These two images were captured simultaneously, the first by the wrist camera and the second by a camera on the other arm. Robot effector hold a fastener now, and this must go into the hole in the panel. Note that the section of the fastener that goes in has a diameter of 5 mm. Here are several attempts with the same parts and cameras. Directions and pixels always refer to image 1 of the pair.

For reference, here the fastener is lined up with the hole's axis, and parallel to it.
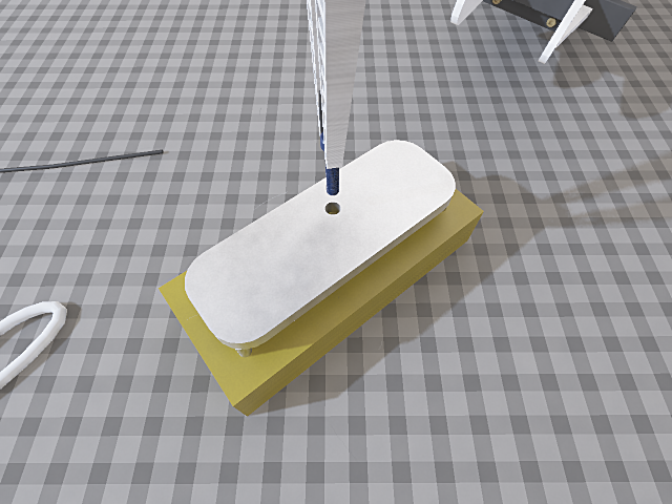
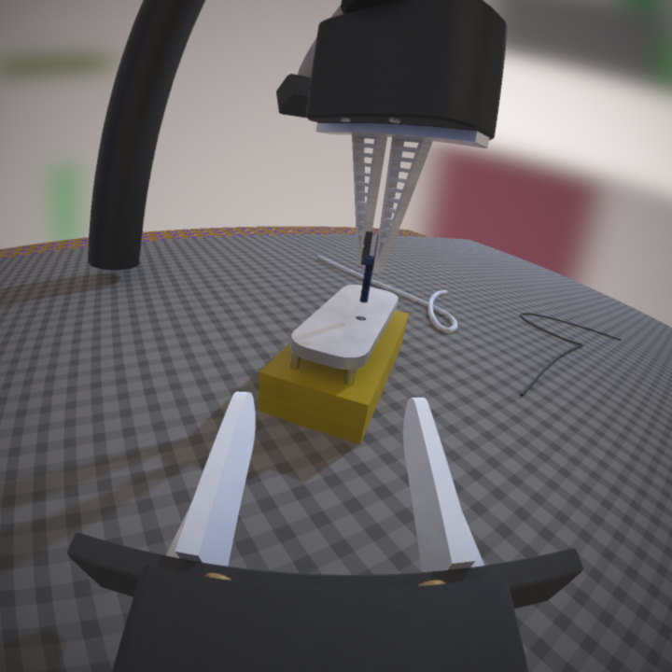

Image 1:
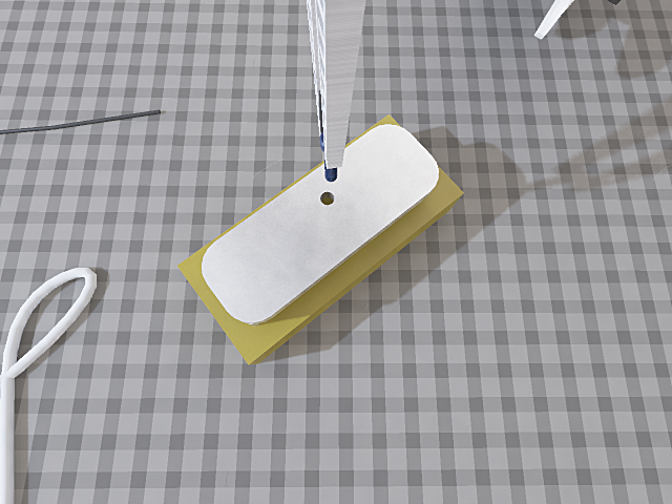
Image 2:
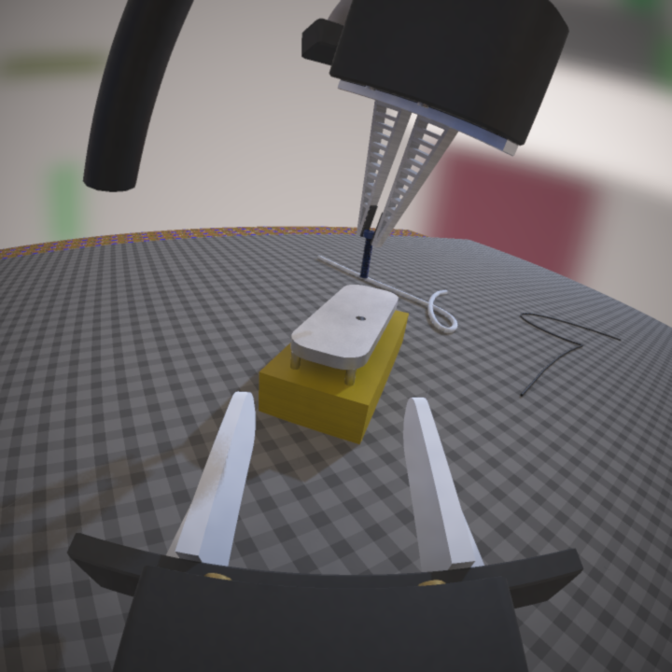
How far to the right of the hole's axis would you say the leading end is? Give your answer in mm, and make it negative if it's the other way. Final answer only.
+1.5
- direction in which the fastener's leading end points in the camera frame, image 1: [-0.02, 0.26, 0.96]
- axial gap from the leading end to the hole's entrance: 25.5 mm

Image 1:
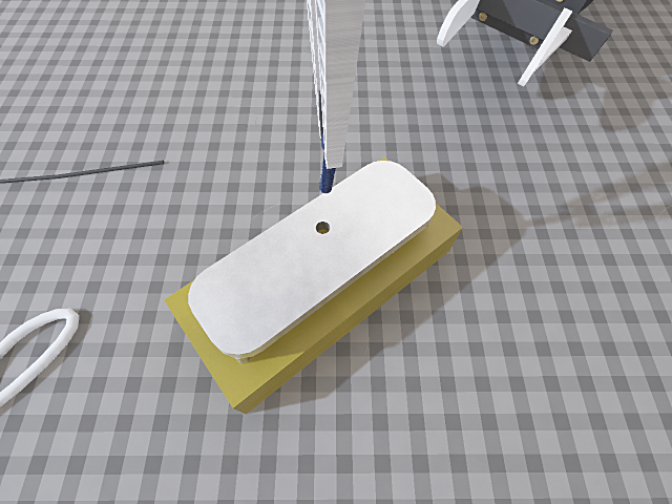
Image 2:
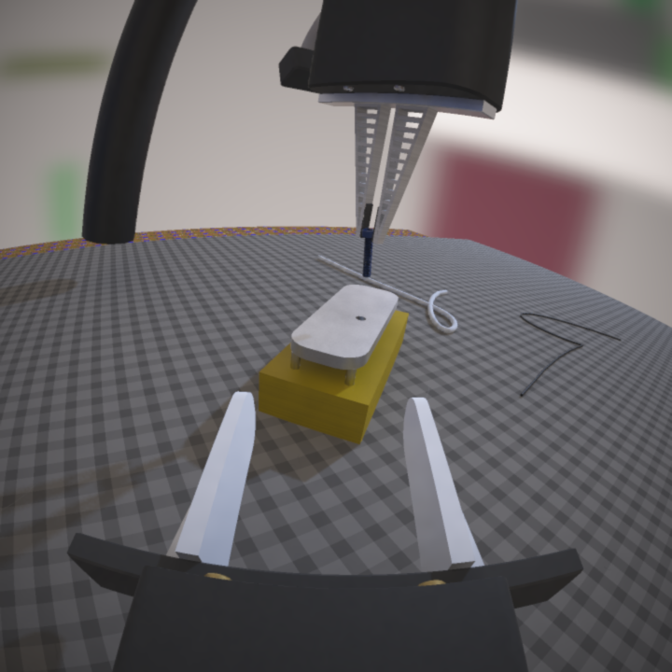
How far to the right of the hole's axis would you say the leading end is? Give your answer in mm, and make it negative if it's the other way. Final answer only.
+1.6
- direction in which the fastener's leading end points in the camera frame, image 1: [-0.13, 0.47, 0.87]
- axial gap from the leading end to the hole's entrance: 27.0 mm

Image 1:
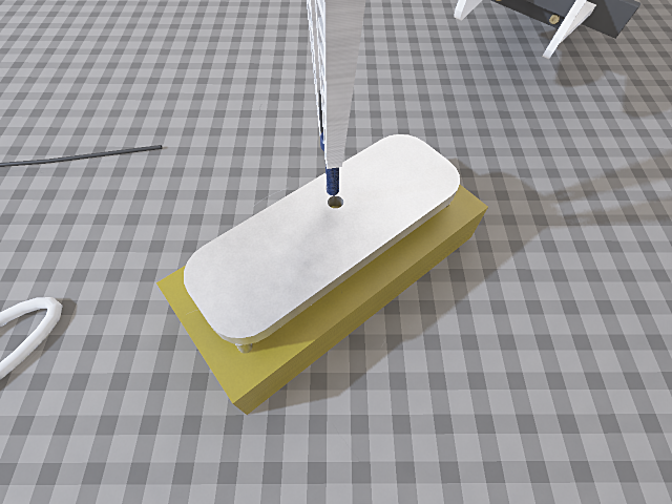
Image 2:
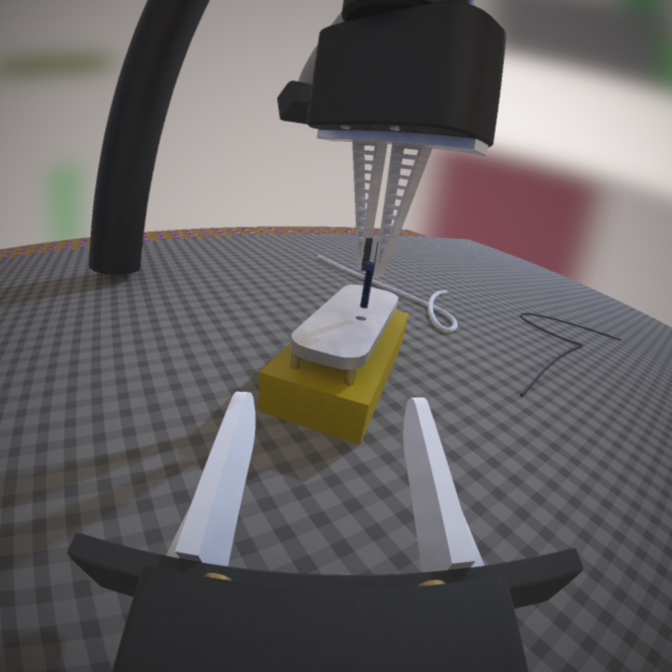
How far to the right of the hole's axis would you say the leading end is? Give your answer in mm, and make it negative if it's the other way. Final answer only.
-1.1
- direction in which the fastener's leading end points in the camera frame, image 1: [0.00, 0.51, 0.86]
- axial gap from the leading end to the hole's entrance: 7.0 mm

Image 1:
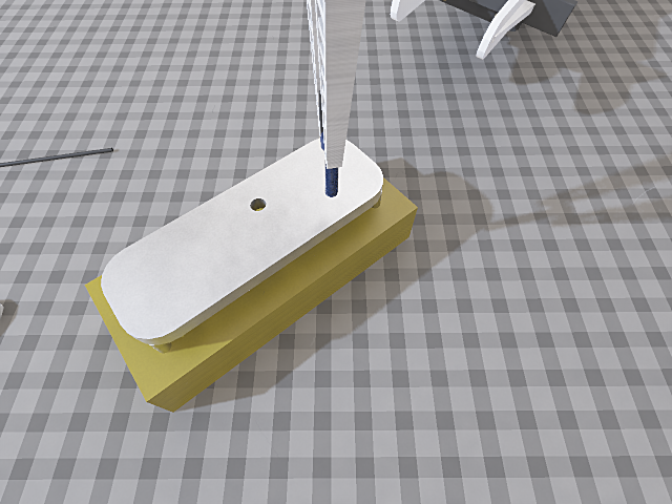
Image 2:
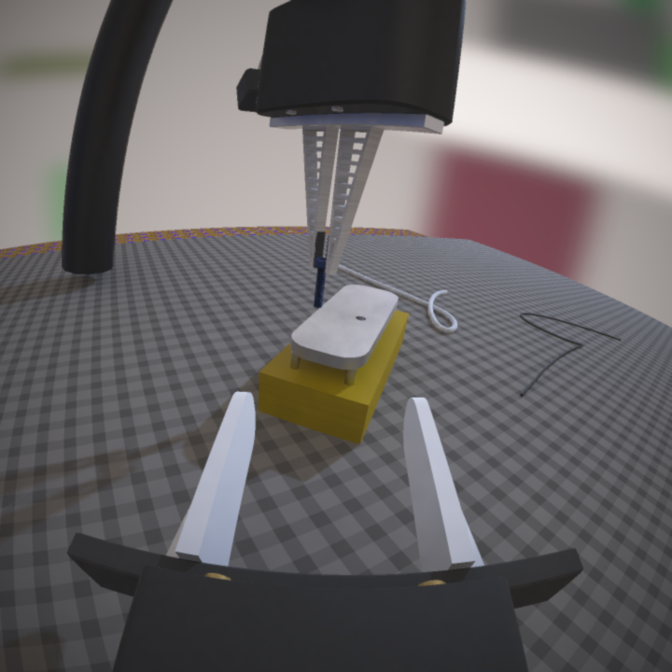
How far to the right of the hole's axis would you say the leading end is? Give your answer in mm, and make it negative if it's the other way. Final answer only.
+29.1
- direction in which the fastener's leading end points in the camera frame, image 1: [-0.02, 0.53, 0.85]
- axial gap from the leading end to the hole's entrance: 10.0 mm
